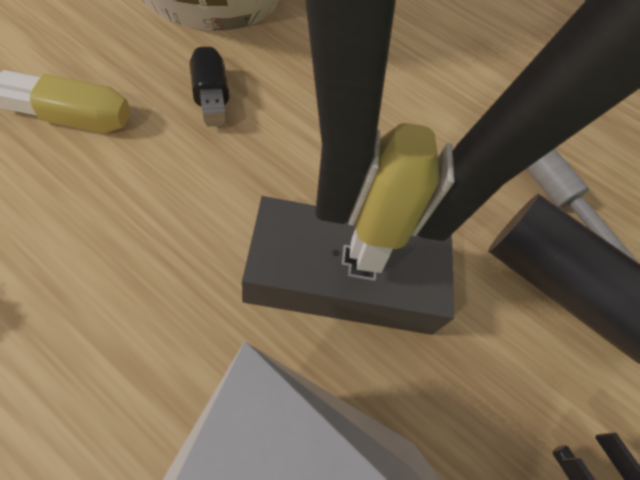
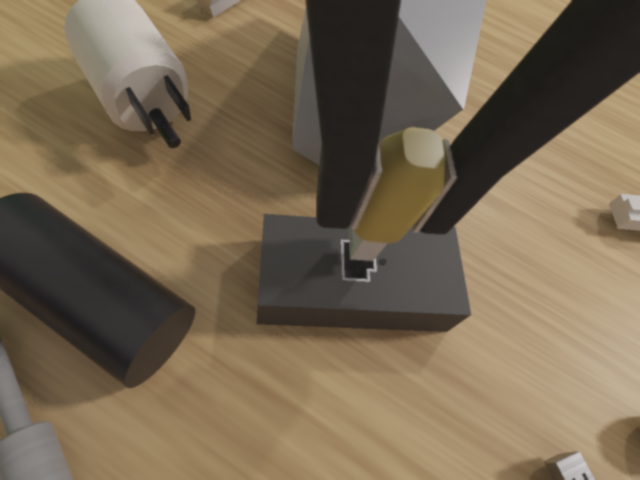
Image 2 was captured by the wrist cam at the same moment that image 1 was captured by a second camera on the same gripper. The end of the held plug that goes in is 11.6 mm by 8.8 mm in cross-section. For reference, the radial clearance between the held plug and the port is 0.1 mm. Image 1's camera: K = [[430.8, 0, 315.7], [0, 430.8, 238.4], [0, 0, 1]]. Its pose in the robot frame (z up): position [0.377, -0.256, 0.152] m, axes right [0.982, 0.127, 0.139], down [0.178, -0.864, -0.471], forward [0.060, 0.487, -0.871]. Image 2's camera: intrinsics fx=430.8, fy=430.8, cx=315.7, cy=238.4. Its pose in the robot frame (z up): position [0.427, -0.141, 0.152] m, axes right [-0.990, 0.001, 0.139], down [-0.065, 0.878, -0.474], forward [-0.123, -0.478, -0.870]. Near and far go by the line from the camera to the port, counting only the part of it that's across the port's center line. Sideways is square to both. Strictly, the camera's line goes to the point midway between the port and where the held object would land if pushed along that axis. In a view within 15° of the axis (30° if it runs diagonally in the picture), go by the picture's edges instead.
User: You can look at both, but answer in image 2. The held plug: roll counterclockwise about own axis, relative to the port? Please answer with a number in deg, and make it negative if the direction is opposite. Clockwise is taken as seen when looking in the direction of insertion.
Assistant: +1
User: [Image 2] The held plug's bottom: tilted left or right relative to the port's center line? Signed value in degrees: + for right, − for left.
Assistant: -4
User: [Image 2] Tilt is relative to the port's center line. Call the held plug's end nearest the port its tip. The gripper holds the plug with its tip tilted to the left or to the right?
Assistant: The tip is tilted to the left.
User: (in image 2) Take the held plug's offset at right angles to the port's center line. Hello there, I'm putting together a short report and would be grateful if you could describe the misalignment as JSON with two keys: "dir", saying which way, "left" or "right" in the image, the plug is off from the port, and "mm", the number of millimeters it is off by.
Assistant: {"dir": "left", "mm": 1.1}
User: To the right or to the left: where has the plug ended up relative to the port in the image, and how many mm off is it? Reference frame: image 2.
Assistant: To the left, 1.1 mm
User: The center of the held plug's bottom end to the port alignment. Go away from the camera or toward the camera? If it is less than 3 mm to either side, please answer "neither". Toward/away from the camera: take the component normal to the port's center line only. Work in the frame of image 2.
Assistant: neither
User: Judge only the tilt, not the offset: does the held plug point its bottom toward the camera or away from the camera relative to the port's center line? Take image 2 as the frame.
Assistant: Away
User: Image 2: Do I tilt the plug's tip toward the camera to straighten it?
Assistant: Yes.
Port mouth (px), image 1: (363, 258)
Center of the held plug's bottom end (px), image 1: (369, 253)
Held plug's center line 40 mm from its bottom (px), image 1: (410, 153)
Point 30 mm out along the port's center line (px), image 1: (393, 203)
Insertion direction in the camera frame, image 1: [-0.14, 0.47, 0.87]
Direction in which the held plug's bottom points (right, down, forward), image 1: [-0.10, 0.53, 0.84]
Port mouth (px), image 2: (355, 260)
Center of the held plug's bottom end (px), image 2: (360, 241)
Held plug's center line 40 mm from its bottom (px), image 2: (416, 158)
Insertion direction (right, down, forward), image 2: [-0.14, 0.47, 0.87]
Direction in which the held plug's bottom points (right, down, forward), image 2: [-0.19, 0.42, 0.89]
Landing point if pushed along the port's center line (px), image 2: (354, 253)
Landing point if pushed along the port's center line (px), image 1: (363, 264)
